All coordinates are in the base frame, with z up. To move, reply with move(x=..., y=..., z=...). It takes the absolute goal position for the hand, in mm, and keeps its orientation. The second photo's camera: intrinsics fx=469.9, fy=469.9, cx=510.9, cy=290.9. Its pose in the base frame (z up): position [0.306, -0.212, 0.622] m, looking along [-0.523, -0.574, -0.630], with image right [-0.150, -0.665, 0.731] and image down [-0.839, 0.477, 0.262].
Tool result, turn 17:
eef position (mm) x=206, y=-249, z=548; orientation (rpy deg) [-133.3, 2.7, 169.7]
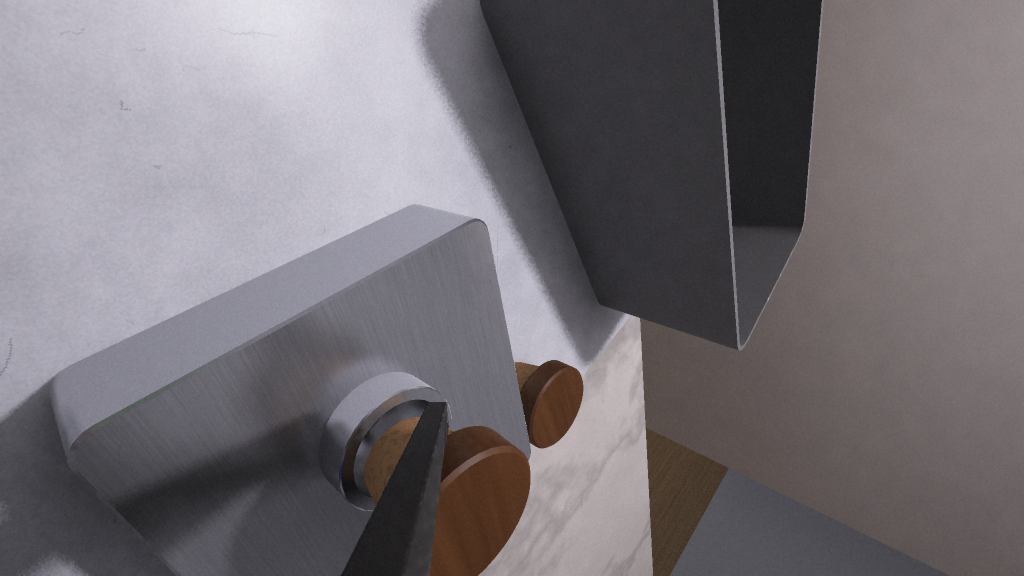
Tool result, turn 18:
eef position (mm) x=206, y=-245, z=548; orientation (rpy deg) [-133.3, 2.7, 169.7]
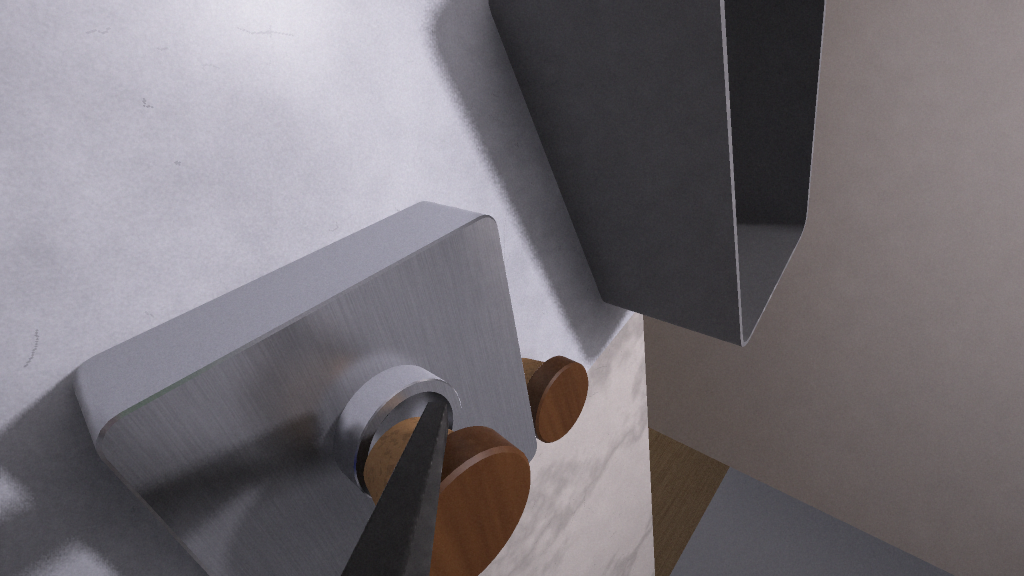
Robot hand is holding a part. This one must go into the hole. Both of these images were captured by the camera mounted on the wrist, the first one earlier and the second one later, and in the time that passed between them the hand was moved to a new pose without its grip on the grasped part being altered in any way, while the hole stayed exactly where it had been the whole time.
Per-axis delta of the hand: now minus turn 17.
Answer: x=0, y=4, z=0
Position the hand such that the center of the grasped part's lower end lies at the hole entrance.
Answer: move(x=205, y=-250, z=545)
